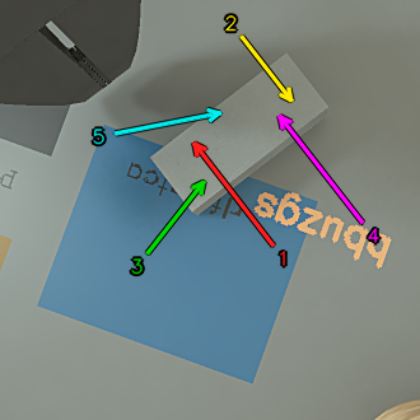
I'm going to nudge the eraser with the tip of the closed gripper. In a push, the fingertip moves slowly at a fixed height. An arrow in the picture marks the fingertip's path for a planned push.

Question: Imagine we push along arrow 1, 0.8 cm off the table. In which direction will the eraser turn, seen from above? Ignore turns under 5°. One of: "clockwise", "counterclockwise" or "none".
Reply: clockwise
